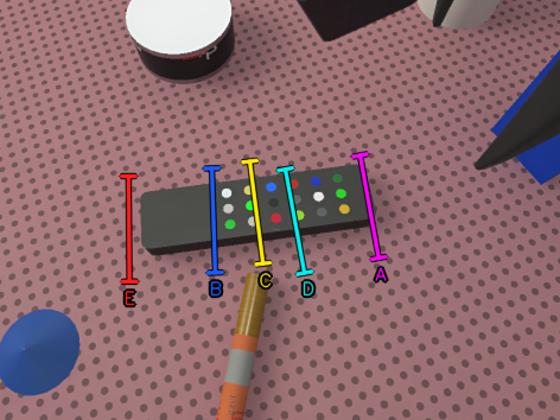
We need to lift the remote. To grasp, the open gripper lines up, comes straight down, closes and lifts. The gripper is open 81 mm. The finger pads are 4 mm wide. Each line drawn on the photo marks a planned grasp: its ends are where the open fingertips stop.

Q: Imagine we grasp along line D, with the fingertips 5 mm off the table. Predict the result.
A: It's held firmly, and lifts cleanly.
